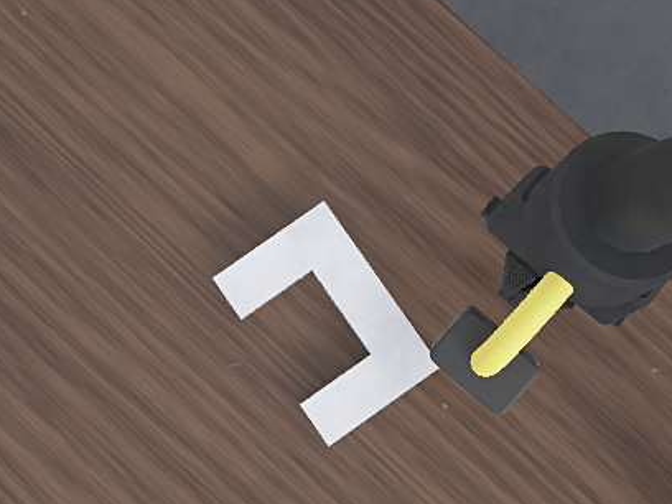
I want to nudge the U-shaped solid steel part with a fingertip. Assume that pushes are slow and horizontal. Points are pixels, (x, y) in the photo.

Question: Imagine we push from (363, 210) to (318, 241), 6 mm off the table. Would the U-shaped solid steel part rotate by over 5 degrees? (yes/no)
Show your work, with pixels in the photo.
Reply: In the photo, it goes mostly left.
The center of mass is at (335, 315).
The push's line passes above the center of mass.
Pushing left, above the center of mass, turns it counterclockwise.
Answer: yes
